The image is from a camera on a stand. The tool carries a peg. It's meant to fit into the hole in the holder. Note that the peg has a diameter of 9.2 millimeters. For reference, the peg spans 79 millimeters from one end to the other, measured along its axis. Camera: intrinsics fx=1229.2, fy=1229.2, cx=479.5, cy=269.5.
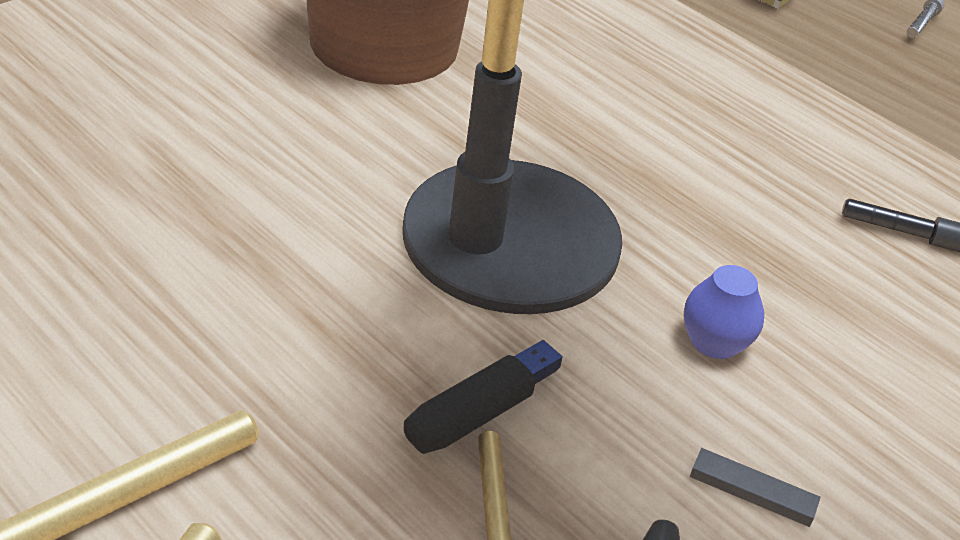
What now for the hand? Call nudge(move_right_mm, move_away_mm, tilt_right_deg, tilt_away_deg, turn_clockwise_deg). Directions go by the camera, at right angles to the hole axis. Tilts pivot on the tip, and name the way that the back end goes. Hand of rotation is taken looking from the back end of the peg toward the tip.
nudge(0.5, 0.7, 0, 11, 0)
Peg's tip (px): (498,64)
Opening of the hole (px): (498,70)
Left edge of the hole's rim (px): (481,67)
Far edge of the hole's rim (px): (500,60)
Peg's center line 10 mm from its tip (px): (501,36)
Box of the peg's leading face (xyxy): [486, 55, 509, 72]
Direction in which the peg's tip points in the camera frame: [-0.08, 0.59, 0.80]
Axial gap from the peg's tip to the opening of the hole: 0.24 cm
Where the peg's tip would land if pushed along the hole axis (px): (496,71)
